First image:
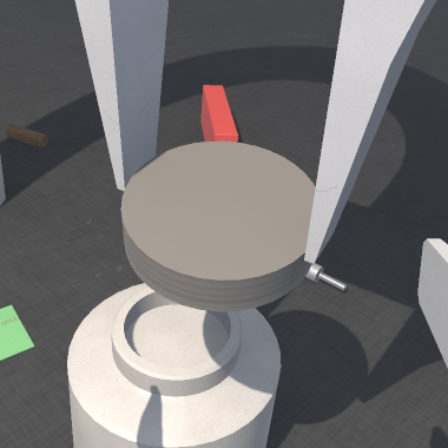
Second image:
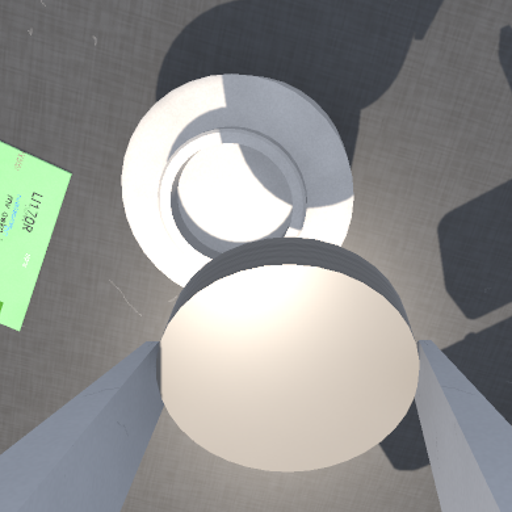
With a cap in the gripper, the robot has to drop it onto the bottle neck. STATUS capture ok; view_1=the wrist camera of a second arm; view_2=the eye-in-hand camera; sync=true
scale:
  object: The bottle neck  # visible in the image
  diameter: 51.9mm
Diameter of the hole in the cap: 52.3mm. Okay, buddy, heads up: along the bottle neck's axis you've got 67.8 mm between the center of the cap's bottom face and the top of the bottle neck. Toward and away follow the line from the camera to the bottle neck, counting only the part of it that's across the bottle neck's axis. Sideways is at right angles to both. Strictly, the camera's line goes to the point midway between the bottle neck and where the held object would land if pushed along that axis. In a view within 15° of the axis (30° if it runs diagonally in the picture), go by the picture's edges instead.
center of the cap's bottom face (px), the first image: (221, 233)
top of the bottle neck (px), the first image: (178, 324)
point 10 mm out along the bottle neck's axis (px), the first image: (179, 306)
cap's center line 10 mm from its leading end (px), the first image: (222, 208)
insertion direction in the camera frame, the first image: [-0.10, 0.86, 0.50]
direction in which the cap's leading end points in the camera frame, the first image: [-0.06, 0.77, 0.63]
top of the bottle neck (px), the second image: (231, 205)
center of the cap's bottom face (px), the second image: (290, 344)
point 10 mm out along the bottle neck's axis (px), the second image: (226, 212)
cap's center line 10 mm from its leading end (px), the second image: (289, 371)
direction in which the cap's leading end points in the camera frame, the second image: [-0.04, -0.48, 0.88]
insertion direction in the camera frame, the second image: [0.00, -0.33, 0.94]
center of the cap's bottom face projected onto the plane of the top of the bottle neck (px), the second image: (301, 258)
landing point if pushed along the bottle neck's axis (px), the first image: (206, 385)

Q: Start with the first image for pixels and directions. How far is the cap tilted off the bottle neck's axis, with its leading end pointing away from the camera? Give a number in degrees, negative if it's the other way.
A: 9

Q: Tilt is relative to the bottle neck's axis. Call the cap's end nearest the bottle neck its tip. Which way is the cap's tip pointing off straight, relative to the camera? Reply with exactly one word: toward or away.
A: away

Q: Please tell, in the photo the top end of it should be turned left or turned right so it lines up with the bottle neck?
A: right

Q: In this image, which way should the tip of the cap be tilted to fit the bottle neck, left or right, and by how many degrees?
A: Left, 2 degrees

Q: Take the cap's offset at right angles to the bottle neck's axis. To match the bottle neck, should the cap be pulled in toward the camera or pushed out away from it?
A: Pushed out

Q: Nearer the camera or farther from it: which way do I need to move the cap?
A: Farther from it.
